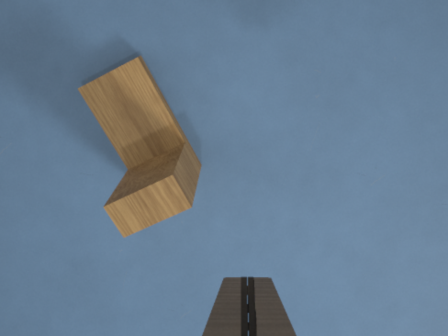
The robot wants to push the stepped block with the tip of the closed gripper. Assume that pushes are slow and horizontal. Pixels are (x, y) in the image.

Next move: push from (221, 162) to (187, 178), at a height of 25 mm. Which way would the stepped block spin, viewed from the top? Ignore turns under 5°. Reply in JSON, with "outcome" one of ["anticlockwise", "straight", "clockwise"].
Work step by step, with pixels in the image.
In the image, it goes mostly left.
The center of mass is at (151, 163).
The push's line passes below the center of mass.
Pushing left, below the center of mass, turns it clockwise.
Answer: {"outcome": "clockwise"}
